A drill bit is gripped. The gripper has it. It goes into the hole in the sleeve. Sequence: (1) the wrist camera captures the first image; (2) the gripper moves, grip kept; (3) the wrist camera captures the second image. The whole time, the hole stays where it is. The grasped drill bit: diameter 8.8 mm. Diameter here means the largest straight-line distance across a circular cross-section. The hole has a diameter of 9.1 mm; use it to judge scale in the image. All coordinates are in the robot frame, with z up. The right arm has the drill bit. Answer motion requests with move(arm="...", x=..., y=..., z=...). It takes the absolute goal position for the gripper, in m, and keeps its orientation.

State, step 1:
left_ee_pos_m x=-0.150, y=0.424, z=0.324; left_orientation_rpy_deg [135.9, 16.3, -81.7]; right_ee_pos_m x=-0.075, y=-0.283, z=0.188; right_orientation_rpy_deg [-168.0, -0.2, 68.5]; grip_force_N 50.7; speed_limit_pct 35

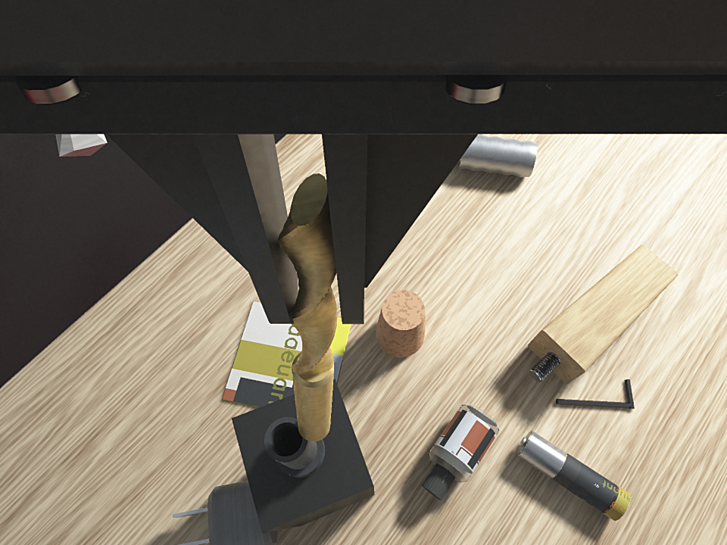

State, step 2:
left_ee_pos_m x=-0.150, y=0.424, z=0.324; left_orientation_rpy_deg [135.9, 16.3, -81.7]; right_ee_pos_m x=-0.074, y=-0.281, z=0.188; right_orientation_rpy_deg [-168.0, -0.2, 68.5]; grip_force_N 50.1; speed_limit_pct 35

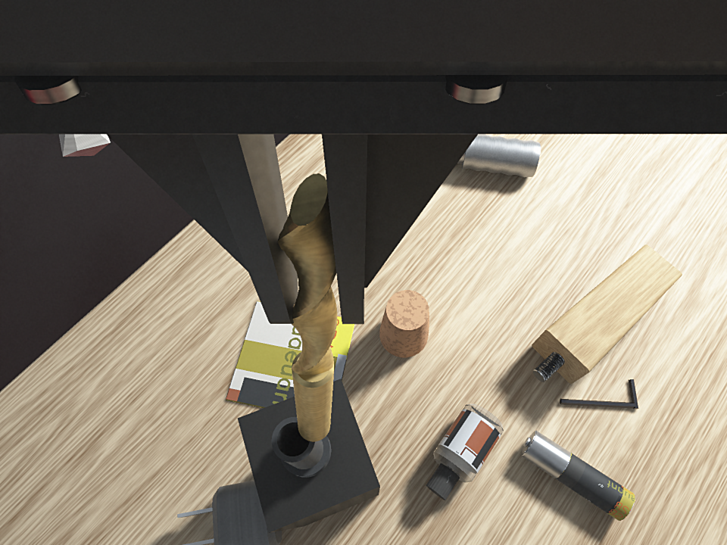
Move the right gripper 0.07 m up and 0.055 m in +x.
move(arm="right", x=-0.019, y=-0.281, z=0.258)
